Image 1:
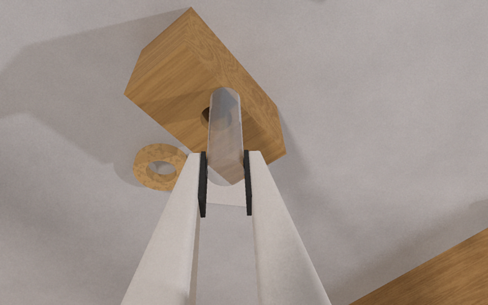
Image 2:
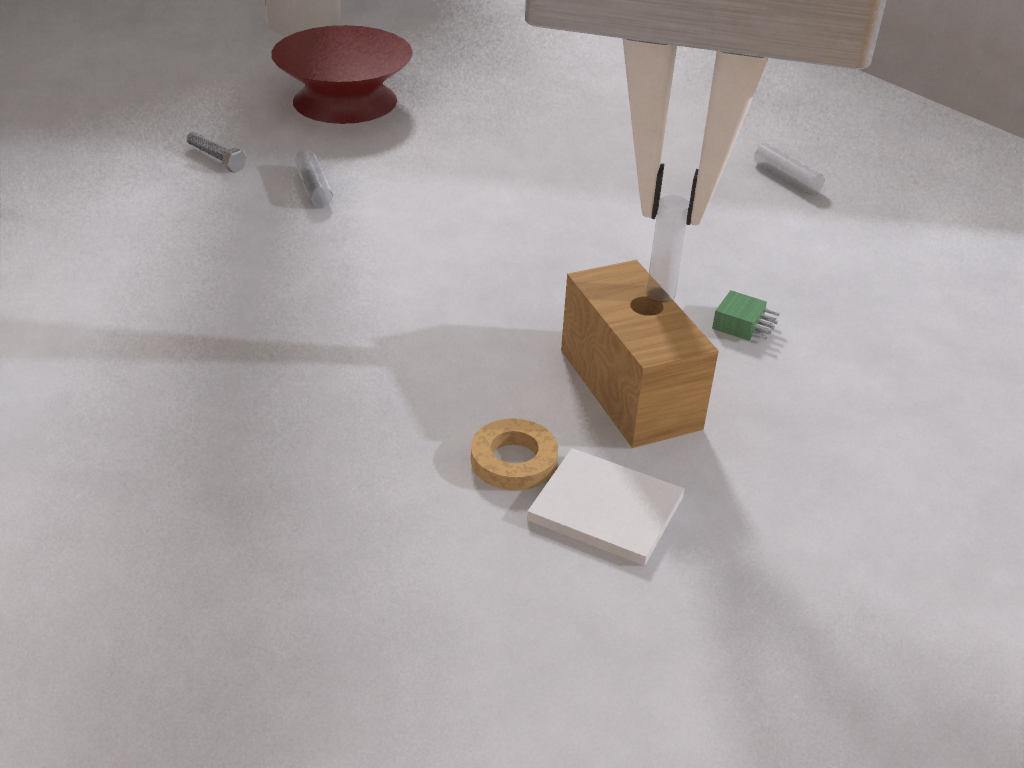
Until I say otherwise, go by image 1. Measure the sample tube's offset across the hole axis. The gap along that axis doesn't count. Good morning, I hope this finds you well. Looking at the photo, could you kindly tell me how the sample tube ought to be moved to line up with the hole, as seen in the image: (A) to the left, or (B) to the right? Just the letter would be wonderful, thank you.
A
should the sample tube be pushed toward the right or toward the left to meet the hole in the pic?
toward the left
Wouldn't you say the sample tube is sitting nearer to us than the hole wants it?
Yes
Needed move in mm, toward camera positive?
-11 mm
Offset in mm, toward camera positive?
11 mm
